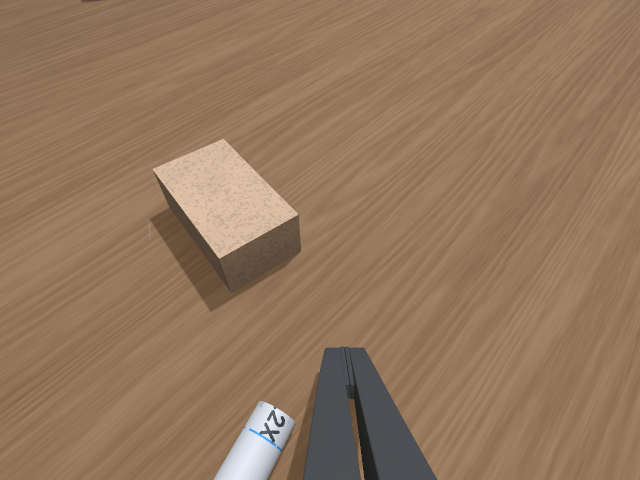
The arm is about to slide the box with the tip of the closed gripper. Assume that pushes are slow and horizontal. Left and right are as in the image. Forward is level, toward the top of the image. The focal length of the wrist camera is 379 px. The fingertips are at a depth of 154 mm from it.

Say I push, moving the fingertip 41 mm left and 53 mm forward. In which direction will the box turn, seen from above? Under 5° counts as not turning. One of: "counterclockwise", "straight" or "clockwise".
straight
